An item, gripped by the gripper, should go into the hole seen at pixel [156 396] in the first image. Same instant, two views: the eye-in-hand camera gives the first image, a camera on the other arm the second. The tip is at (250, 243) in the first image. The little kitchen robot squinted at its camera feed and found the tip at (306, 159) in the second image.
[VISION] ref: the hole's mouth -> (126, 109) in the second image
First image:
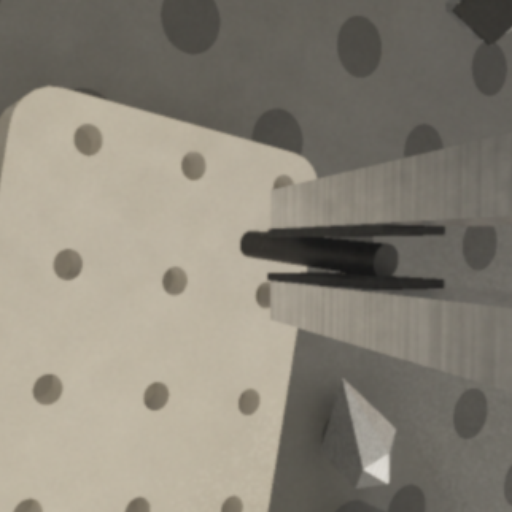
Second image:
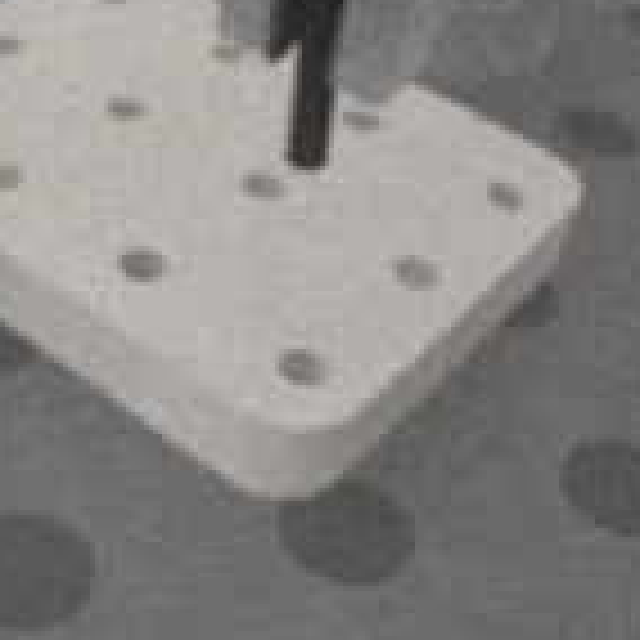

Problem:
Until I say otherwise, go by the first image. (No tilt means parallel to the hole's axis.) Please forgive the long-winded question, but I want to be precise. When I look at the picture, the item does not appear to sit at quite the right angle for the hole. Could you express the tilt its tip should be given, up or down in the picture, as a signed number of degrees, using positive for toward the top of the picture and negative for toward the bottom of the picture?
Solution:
-2°
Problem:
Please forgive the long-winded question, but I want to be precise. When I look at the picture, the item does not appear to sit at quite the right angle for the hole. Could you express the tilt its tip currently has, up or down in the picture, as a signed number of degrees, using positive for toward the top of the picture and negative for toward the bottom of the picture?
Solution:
+2°
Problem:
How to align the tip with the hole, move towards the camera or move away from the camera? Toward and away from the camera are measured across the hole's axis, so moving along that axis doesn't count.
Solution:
Towards
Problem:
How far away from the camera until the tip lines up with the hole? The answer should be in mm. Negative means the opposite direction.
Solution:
-2.7
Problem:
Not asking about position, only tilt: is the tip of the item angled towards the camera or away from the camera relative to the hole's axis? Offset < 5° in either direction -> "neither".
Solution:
neither
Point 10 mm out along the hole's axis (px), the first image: (180, 410)
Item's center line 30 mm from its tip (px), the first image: (378, 260)
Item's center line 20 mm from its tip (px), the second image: (321, 29)
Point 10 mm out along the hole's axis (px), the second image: (131, 55)
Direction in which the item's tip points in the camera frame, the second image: [0.03, 0.74, 0.67]
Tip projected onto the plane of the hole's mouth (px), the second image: (289, 241)
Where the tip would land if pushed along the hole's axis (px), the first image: (210, 241)
